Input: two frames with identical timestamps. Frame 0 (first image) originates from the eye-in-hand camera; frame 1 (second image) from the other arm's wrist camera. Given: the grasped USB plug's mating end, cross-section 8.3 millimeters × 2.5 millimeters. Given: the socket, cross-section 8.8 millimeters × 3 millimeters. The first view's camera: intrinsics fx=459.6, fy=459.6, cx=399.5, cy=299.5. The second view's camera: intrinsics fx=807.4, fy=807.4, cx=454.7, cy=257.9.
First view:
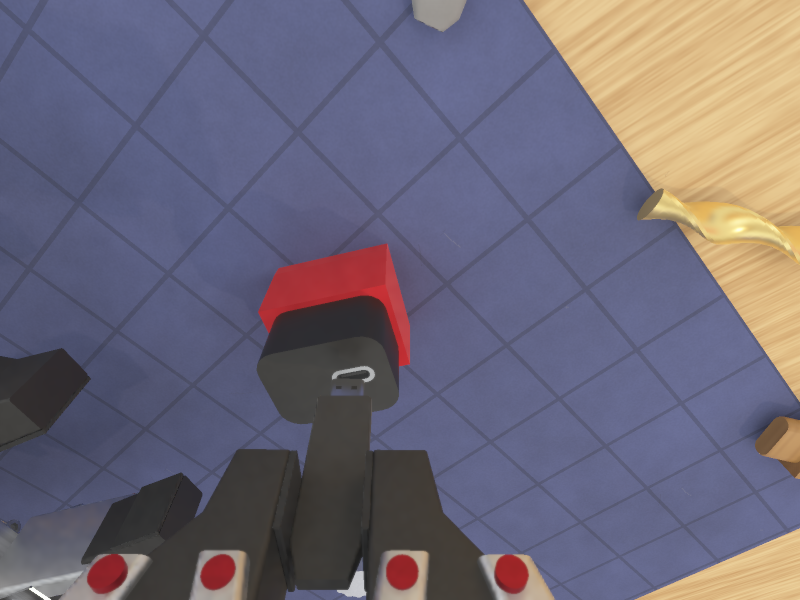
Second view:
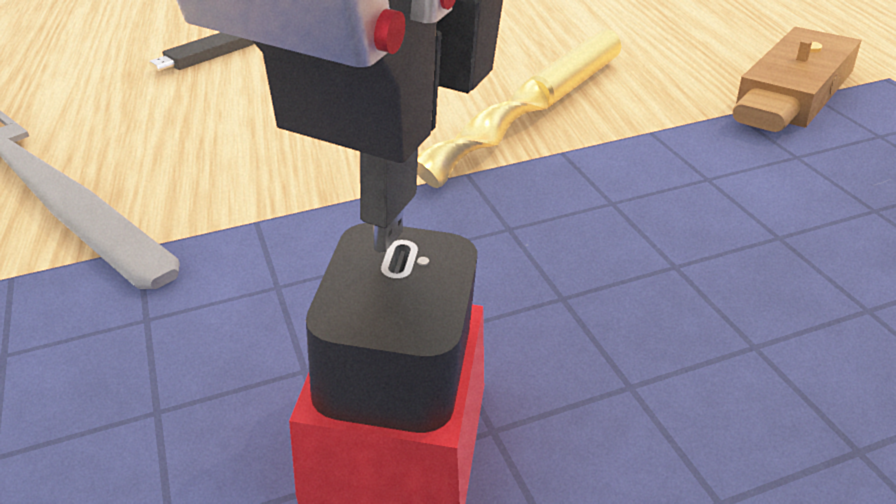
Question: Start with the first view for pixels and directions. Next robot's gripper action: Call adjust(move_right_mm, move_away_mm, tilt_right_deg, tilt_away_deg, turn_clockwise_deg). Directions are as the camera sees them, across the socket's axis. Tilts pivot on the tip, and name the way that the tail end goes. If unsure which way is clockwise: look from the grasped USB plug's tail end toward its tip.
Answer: adjust(1.2, 1.7, 0, 0, -15)

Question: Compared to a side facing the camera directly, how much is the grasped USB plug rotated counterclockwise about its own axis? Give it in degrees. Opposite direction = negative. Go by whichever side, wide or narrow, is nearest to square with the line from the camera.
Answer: +8

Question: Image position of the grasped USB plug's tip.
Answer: x=347, y=381

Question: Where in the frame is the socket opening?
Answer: x=353, y=376

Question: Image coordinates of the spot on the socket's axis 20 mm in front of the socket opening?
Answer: x=346, y=438

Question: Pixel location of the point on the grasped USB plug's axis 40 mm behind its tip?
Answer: x=327, y=543

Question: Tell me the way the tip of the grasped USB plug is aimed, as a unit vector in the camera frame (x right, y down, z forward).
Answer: [-0.01, -0.55, 0.84]

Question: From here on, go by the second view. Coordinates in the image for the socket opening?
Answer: x=399, y=258

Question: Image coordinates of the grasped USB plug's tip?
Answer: x=388, y=240

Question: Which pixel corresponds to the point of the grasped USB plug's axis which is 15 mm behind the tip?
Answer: x=389, y=167

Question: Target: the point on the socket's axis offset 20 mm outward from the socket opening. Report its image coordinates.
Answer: x=402, y=163

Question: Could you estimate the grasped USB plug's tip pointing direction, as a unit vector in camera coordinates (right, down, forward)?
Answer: [-0.07, 0.79, 0.62]

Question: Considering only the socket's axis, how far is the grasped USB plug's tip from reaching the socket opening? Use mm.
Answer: 4 mm

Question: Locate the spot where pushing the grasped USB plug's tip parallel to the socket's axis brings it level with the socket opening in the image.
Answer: x=388, y=258

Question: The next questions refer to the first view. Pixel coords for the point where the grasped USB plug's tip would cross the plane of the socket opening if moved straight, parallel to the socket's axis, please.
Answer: x=349, y=370

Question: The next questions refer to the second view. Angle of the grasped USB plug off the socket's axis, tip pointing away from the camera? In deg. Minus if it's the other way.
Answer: 0
